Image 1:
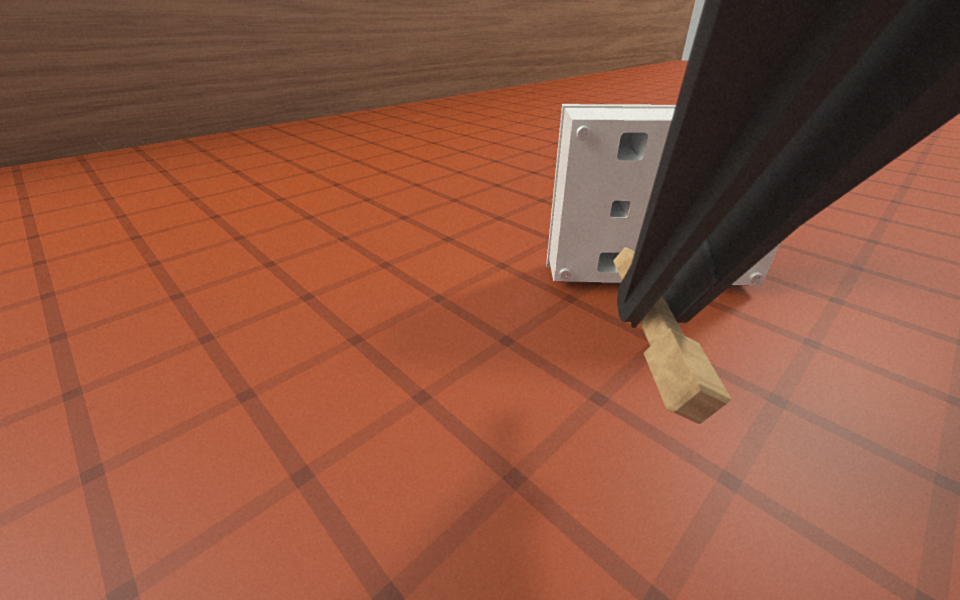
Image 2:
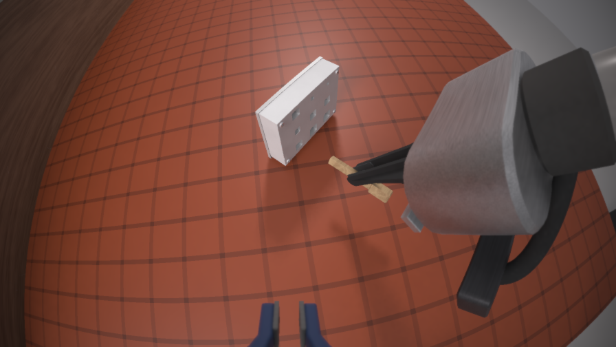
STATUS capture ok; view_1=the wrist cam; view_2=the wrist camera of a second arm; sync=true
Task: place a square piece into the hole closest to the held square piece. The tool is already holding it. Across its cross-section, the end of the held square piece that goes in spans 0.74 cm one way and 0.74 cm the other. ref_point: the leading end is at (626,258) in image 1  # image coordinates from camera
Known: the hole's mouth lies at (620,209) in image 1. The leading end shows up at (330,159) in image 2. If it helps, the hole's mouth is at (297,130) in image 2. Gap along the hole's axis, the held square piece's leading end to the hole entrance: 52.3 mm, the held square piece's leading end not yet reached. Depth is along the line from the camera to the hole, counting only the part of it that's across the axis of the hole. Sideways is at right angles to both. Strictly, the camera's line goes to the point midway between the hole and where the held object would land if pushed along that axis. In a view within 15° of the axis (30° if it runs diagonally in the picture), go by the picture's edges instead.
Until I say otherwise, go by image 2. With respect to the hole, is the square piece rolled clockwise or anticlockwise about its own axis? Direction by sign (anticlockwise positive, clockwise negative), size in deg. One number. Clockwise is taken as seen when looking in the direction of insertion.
-29

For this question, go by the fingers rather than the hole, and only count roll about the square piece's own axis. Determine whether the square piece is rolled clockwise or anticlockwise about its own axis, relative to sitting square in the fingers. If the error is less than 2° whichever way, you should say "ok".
clockwise

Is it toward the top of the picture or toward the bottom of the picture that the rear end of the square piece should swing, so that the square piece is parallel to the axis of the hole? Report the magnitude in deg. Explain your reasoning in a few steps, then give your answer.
Leading end at (330,159)
50 mm back along its center line: (371,185)
If it were straight, that would be at (371,185)
The difference has a component of 0.0 px toward the bottom of the picture
At about 1.0 px/mm, that's 0.0 / 1.0 = 0.0 mm
Its rear end leans asin(0.0 / 50) = 0° that way
So: 0°

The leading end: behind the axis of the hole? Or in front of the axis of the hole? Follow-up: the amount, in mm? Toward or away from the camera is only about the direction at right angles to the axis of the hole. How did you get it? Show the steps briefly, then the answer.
Image 2: leading end at (330,159), hole at (297,130)
Image 1: leading end at (626,258), hole at (620,209)
Let g be the gap along the axis, d the offset away from image 2's camera, and s the offset downward in image 2
s ≈ 7.8 mm
In image 2 it looks 44.9 mm out along the axis: 0.91 g + 0.42 d - 0.01 s = 44.9
In image 1 it looks 17.2 mm out along the axis: 0.45 g + 0.88 d - 0.13 s = 17.2
Solving: g = 52.2 mm, d = -6.0 mm
So: 6.0 mm in front

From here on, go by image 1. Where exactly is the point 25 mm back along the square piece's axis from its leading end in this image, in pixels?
(645,295)

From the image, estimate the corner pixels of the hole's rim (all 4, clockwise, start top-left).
(612,200), (630,201), (627,217), (609,217)

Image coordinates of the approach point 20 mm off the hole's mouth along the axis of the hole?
(630,227)

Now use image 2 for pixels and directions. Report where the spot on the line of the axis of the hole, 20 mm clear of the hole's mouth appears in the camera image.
(311,139)

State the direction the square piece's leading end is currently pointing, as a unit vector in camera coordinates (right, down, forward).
[-0.79, -0.53, 0.30]

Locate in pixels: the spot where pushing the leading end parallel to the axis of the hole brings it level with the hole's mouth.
(292,135)

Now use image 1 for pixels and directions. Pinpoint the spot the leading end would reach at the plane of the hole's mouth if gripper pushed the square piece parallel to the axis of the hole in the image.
(600,205)

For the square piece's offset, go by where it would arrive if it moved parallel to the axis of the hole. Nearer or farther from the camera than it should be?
nearer

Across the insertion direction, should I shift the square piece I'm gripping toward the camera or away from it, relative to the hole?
I should shift it away from the camera.
